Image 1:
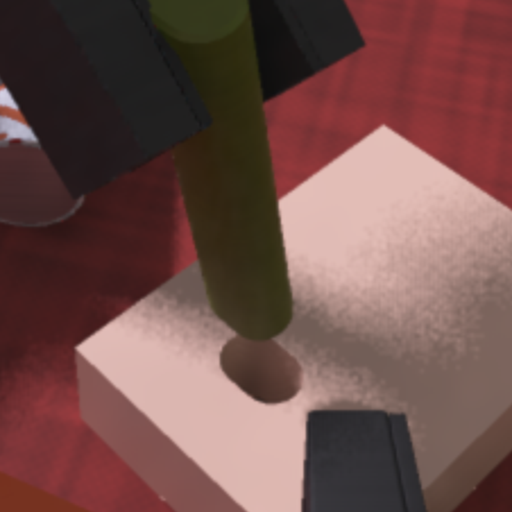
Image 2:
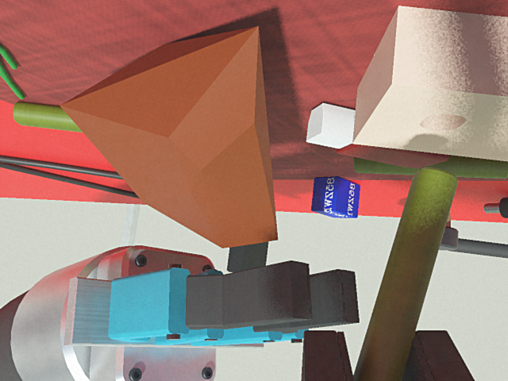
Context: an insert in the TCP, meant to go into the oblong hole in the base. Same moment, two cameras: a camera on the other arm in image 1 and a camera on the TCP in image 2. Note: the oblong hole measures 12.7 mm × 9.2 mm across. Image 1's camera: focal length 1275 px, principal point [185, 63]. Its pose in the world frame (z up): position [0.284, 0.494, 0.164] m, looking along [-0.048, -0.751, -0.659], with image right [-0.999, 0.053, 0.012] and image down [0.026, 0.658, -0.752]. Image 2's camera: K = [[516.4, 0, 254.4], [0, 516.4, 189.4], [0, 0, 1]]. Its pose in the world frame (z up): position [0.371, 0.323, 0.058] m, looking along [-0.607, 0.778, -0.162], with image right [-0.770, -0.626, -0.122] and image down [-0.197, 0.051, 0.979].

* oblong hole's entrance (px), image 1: [261, 367]
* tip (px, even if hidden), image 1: [250, 304]
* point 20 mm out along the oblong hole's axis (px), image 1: [269, 274]
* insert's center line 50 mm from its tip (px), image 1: [201, 59]
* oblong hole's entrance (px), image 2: [442, 122]
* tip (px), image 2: [436, 175]
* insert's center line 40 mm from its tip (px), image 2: [386, 345]
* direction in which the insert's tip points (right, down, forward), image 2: [0.33, -0.93, 0.15]
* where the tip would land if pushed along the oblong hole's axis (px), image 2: [439, 119]
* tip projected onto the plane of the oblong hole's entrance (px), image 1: [246, 364]
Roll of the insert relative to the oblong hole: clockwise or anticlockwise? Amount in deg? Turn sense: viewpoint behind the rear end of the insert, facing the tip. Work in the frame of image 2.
clockwise, 1.0 deg
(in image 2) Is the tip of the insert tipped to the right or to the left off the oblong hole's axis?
right
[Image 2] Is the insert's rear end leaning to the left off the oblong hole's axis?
yes
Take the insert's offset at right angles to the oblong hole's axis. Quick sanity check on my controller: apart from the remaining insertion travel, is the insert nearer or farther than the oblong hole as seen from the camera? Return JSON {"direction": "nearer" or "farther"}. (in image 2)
{"direction": "nearer"}
